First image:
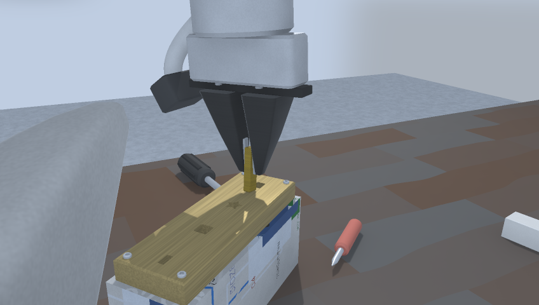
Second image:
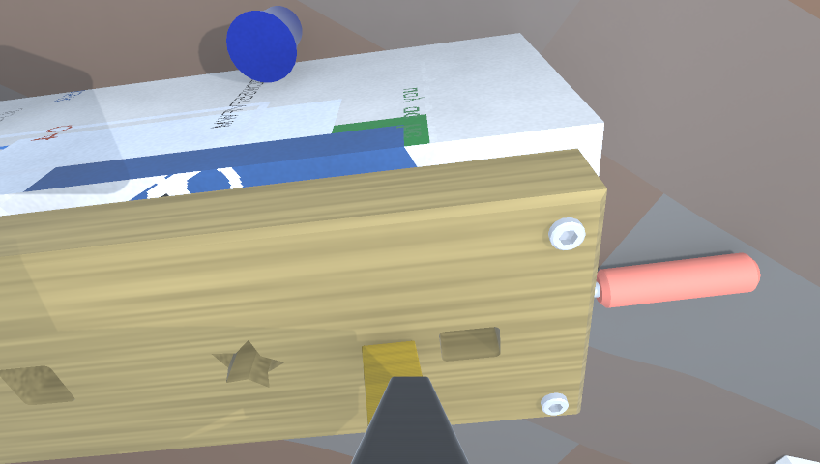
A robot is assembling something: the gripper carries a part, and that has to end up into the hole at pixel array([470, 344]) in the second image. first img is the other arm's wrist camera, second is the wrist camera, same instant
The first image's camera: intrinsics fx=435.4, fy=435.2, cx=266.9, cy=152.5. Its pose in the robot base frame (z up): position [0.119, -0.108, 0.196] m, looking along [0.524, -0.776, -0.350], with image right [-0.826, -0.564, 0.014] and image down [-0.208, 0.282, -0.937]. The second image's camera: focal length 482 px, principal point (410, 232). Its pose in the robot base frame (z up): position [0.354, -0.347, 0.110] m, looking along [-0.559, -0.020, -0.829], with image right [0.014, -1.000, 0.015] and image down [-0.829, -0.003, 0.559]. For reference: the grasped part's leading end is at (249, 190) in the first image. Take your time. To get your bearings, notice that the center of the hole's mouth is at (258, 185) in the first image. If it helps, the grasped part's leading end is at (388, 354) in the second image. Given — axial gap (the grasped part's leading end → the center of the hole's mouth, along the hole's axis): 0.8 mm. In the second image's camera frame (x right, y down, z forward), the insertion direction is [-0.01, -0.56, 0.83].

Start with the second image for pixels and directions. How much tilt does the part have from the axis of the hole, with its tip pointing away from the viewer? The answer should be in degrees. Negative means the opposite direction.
3

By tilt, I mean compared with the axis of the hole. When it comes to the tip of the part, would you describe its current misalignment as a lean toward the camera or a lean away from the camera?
Away

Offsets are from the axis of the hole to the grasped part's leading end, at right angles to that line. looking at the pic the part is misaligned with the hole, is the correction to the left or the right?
to the right

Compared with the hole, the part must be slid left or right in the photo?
Right

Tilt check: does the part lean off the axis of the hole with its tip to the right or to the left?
left

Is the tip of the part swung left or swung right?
It's swung left.

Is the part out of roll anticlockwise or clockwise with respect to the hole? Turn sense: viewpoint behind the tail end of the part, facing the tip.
clockwise

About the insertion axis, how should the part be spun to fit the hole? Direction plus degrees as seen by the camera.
CCW 7°
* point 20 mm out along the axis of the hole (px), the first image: (258, 161)
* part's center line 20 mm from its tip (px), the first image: (250, 164)
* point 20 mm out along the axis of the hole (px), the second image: (488, 461)
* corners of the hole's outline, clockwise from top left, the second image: (438, 332), (499, 326), (500, 356), (442, 361)
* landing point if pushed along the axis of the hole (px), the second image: (388, 350)
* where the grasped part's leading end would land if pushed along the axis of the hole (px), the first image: (249, 191)

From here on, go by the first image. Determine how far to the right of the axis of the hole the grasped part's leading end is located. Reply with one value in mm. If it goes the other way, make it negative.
-7

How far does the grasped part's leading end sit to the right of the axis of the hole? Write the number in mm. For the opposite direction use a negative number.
-7

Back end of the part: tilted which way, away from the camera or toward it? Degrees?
Away from the camera, 8°
